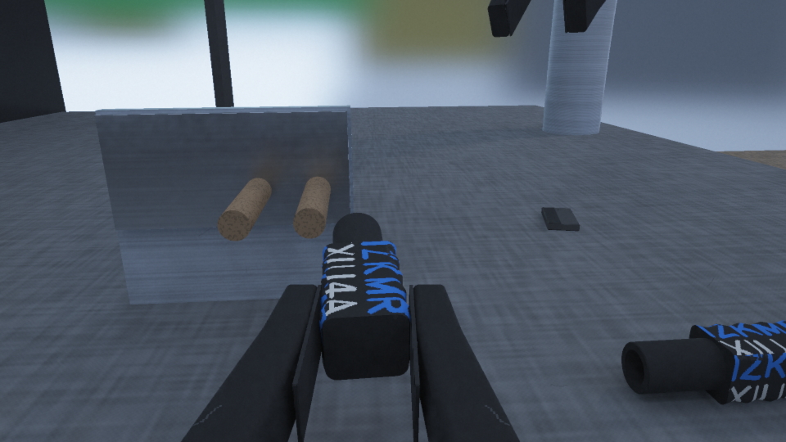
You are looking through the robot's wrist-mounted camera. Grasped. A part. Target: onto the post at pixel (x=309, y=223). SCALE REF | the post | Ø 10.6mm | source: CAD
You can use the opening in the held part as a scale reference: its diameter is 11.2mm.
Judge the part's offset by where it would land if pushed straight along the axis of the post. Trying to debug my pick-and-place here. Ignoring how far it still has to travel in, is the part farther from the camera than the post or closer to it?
Farther
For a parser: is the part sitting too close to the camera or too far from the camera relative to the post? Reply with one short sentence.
It is too far from the camera.
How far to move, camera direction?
1.6 mm toward the camera.
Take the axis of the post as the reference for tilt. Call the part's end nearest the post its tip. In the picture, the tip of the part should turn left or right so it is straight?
right
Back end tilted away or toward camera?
away
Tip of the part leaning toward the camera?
Yes
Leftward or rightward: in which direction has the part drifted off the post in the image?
Rightward
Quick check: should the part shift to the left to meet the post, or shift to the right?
It should shift to the left.
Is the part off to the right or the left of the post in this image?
The right
